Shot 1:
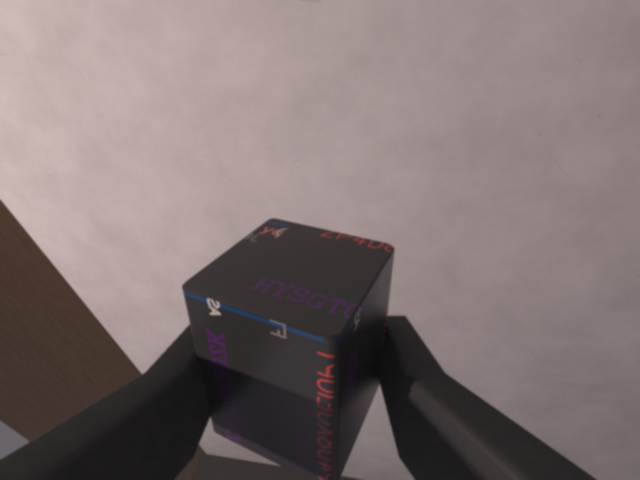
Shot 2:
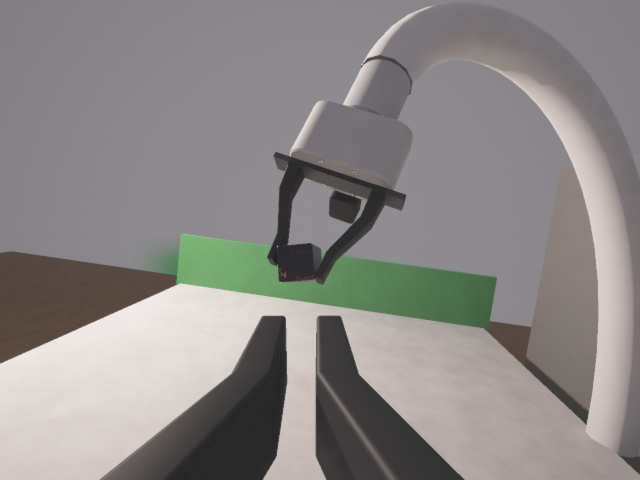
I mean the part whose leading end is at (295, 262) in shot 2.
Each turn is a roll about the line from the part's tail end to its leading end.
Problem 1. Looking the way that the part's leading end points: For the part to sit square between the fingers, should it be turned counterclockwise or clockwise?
counterclockwise
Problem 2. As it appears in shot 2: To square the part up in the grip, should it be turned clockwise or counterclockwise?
clockwise
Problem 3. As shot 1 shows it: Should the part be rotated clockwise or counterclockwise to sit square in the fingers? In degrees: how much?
counterclockwise, 26°
